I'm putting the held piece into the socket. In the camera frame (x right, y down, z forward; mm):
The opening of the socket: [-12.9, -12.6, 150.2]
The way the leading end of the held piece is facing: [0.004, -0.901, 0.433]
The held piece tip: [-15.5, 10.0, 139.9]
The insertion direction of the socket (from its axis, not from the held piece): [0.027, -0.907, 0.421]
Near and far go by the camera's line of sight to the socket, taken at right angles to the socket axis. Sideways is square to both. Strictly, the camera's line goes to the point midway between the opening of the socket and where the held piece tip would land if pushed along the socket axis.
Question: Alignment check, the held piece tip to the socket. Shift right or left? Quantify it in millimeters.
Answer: Right, 2 mm

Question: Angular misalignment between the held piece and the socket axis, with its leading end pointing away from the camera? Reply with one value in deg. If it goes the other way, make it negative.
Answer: 1

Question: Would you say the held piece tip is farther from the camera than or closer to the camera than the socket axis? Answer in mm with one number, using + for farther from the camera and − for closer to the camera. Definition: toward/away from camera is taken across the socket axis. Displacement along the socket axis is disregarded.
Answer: 0

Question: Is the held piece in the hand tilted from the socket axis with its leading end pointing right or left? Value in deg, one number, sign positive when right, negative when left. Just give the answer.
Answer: -1
